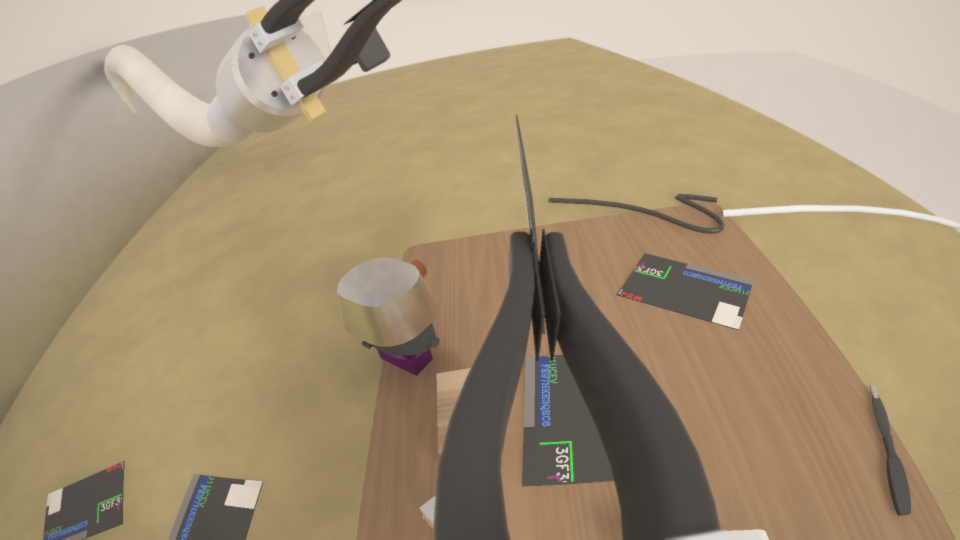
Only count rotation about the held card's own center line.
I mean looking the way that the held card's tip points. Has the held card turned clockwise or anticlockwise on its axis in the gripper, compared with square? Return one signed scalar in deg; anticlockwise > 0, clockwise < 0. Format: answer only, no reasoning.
9.1
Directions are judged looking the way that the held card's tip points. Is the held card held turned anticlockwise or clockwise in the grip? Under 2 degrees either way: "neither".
Anticlockwise
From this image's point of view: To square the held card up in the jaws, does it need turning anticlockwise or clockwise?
Clockwise
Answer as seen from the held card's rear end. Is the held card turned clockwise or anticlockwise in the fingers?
Anticlockwise
